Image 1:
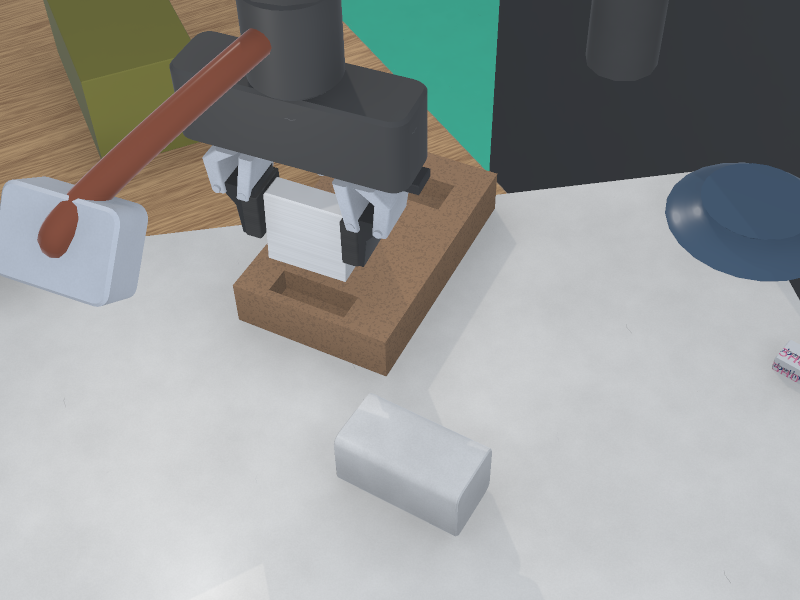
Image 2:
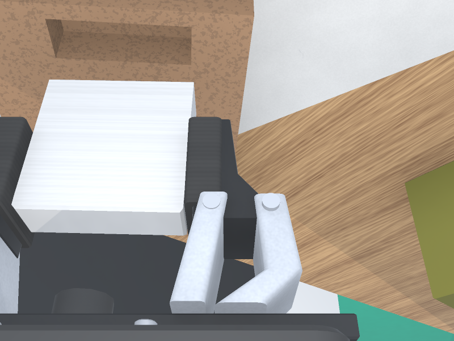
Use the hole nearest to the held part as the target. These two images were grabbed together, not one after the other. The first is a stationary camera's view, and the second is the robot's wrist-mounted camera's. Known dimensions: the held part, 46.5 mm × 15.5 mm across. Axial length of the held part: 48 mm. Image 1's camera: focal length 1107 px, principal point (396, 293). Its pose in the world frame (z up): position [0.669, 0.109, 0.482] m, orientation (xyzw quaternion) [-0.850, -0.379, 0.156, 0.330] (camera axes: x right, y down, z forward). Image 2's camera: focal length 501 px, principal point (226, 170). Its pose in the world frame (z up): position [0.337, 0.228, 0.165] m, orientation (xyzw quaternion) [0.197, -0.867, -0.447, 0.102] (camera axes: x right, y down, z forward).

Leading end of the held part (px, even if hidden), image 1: (313, 261)
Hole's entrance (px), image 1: (313, 293)
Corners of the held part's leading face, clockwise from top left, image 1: (282, 242), (355, 265), (344, 281), (271, 258)
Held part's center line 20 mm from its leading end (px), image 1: (311, 235)
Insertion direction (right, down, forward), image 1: [0.02, 0.68, 0.73]
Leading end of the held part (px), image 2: (125, 95)
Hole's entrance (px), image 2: (121, 43)
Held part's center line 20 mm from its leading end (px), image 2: (116, 143)
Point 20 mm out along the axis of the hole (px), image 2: (113, 84)
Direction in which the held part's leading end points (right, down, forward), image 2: [0.03, -0.83, 0.56]
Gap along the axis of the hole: 18 mm
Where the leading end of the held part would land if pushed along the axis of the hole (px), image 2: (131, 59)
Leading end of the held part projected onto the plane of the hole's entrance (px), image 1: (315, 283)
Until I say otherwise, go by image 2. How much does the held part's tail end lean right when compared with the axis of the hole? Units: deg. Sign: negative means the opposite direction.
-1
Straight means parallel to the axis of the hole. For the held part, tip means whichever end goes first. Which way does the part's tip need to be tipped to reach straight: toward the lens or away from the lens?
Away from the lens, by 2°.
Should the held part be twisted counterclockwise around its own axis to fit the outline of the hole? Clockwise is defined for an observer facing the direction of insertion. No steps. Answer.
No
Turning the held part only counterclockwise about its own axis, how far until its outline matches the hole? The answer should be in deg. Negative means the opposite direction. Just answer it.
-4
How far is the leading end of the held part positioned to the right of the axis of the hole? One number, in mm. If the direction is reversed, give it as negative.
4
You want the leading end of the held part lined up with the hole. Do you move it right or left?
Left
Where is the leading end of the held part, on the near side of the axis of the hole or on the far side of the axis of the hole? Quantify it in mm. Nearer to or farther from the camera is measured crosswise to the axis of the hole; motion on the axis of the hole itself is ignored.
6 mm to the far side
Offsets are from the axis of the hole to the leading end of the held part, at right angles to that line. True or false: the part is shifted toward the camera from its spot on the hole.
False
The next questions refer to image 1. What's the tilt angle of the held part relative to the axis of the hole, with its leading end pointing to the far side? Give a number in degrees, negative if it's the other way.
-1
